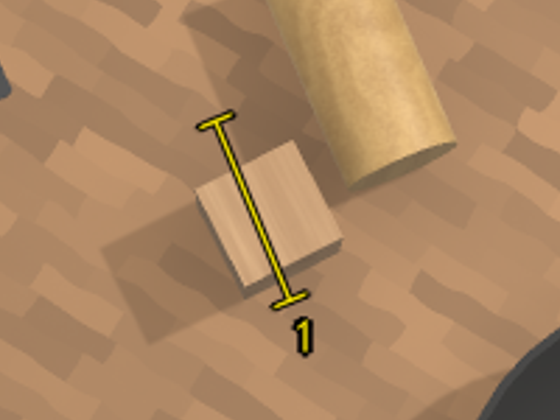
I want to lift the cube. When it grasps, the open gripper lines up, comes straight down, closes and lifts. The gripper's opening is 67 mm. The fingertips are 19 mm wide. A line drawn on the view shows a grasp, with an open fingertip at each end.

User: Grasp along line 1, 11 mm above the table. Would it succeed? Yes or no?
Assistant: Yes
